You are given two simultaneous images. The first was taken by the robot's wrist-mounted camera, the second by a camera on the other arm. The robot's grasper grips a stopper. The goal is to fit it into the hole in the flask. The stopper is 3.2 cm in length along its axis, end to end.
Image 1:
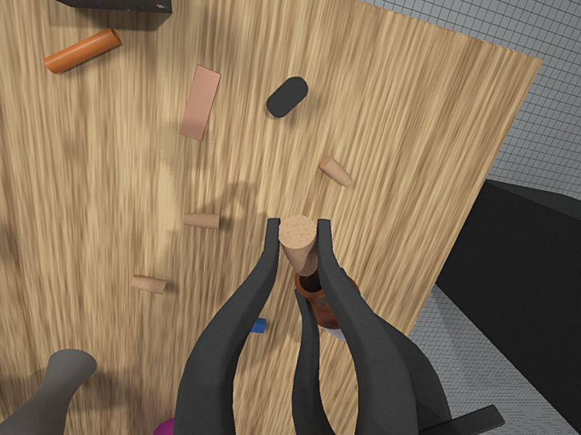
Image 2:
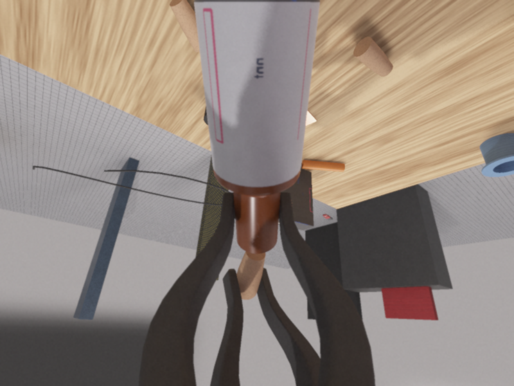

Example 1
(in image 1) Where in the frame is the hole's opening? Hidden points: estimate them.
(313, 277)

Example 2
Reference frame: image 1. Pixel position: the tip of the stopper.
(305, 265)

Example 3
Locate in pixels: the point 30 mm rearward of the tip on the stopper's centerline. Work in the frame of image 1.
(297, 233)

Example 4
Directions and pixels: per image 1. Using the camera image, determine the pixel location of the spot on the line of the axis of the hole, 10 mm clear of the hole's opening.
(307, 271)

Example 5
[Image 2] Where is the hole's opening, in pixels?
(257, 237)

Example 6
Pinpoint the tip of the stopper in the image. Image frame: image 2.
(255, 252)

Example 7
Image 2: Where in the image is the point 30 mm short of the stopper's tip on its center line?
(245, 286)

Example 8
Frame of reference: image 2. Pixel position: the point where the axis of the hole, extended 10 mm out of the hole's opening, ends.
(257, 251)

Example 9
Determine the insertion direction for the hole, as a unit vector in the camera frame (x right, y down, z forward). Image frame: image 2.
[0.00, -0.81, -0.59]

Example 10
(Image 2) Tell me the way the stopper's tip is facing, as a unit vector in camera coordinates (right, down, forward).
[0.21, -0.81, -0.55]

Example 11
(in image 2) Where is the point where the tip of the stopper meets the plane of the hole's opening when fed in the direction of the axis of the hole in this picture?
(255, 235)

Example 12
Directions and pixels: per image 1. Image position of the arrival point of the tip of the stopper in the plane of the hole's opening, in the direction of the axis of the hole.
(313, 274)

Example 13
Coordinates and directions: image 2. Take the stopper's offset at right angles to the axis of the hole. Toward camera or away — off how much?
2 mm away from the camera.

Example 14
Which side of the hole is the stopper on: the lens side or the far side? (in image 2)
the far side

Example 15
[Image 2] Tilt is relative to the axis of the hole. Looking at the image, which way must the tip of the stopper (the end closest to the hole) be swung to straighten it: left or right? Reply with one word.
left

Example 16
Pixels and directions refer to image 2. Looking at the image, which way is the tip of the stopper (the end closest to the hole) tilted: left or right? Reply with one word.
right

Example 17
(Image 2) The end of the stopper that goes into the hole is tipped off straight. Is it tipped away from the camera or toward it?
away

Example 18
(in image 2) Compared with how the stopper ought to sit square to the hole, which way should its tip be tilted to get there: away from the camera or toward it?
Toward it
